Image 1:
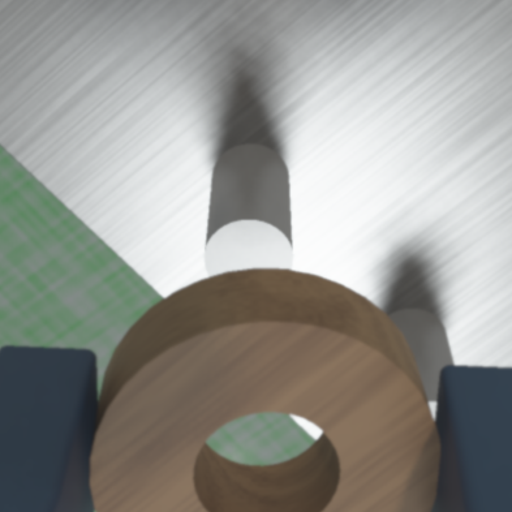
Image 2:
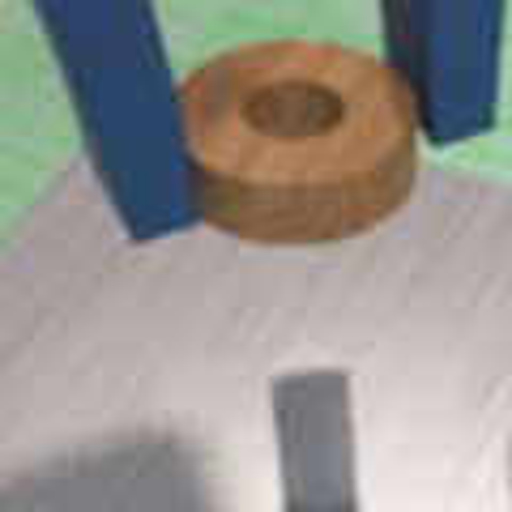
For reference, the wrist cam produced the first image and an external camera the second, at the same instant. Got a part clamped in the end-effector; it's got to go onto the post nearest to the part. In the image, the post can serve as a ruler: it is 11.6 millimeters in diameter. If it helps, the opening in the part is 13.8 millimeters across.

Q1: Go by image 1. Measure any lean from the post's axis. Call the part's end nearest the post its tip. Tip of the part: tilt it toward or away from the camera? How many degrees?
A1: Toward, 2°

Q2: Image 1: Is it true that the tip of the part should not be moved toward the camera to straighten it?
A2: No

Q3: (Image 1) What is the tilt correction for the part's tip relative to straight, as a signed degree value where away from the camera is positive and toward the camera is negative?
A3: -2°

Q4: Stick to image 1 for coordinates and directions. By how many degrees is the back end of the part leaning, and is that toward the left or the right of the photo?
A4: 3°, toward the right.

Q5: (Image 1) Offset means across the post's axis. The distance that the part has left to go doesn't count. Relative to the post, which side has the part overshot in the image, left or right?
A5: Right

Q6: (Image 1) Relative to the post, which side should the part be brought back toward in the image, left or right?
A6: Left

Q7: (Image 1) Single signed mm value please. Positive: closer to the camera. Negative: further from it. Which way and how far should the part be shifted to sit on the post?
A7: -2.6

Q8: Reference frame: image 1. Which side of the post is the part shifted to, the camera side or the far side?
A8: The camera side, 2.6 mm.

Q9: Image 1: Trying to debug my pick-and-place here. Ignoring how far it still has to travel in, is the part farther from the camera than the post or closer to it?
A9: Closer
